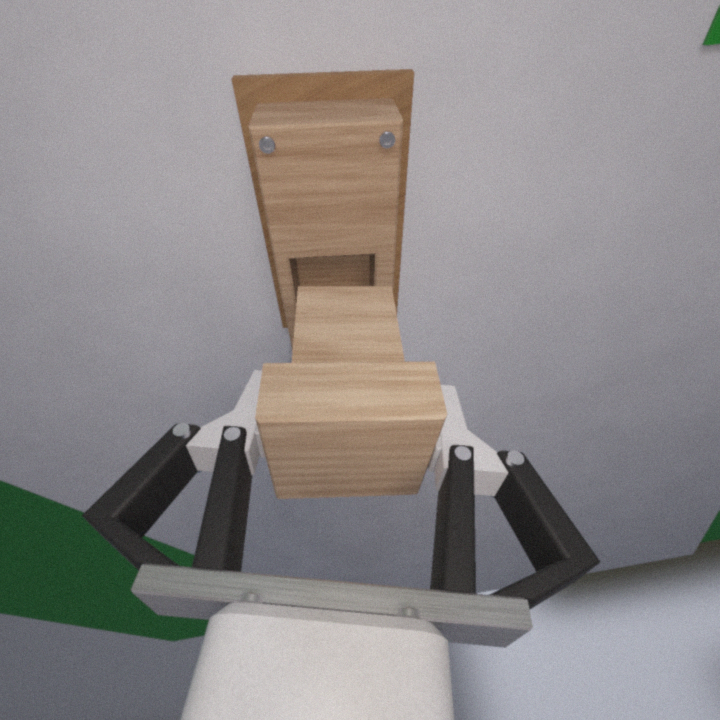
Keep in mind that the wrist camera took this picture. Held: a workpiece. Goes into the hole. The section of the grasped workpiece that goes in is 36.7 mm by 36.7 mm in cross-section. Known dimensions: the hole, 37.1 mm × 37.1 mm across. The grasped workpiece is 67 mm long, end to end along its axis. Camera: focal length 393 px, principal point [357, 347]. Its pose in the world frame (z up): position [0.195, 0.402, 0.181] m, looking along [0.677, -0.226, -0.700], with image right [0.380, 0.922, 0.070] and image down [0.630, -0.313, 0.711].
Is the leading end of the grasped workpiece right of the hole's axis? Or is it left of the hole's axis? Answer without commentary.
right

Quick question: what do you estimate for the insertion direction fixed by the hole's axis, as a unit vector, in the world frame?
[0.00, 0.00, -1.00]

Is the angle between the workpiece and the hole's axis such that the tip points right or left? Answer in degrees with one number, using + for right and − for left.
+1.1

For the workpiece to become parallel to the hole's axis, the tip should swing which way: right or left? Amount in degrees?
left, 1.1 degrees

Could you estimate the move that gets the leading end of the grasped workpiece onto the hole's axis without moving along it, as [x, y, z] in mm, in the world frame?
[-1.1, -3.4, 0.0]

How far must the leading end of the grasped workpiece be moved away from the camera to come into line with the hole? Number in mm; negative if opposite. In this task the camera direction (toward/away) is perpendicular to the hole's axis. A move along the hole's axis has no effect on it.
+0.2

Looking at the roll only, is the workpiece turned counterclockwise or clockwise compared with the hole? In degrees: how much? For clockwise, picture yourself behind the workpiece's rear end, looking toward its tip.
clockwise, 3.3 degrees

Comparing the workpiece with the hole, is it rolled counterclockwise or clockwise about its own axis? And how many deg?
clockwise, 3.3 degrees
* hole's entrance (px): [334, 292]
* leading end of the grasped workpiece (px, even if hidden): [344, 319]
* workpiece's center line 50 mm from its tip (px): [348, 418]
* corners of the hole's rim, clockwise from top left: [288, 260], [375, 255], [374, 320], [299, 324]
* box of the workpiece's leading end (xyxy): [301, 286, 388, 347]
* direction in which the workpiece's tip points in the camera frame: [-0.05, -0.73, 0.68]
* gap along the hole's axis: 19.3 mm
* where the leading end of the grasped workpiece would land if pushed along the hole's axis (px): [342, 291]
